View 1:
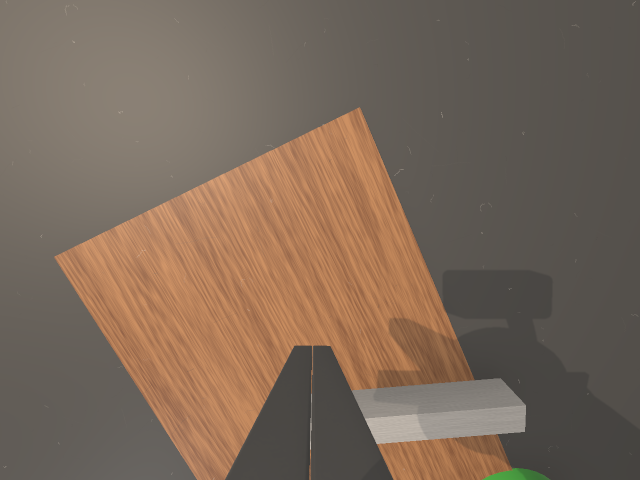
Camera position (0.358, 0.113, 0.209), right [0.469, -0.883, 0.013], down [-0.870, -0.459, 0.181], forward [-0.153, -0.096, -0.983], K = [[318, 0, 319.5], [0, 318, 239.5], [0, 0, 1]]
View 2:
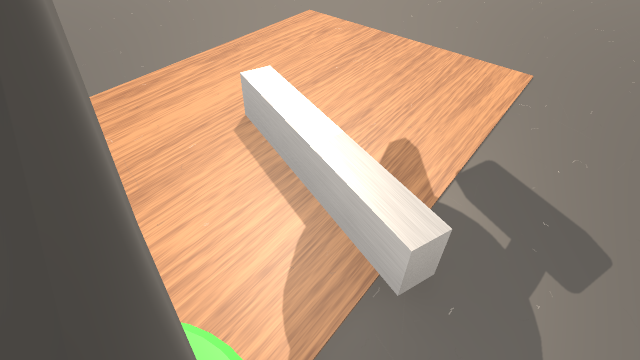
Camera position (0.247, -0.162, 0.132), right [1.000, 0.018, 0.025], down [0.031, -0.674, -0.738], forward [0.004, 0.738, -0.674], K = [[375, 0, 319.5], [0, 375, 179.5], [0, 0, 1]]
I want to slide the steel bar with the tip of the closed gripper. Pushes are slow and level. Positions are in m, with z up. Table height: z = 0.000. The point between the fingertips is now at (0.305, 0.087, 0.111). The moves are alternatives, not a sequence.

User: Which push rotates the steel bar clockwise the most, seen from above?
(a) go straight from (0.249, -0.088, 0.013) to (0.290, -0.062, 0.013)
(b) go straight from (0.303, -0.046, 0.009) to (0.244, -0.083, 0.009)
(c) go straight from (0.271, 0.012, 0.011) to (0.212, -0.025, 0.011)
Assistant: (b)

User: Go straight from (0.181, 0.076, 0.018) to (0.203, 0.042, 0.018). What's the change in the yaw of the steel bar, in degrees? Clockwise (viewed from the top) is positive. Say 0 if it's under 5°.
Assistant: 0

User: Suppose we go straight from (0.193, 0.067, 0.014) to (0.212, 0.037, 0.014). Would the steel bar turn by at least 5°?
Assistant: No.

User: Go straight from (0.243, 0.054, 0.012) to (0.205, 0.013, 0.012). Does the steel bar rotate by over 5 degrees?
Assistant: Yes.

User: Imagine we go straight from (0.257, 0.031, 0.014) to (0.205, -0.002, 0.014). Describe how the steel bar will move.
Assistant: It slides, and turns counterclockwise by about 30° (seen from above).

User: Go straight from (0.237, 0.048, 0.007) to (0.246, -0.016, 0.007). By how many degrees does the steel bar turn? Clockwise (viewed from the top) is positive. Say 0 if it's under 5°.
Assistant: -8
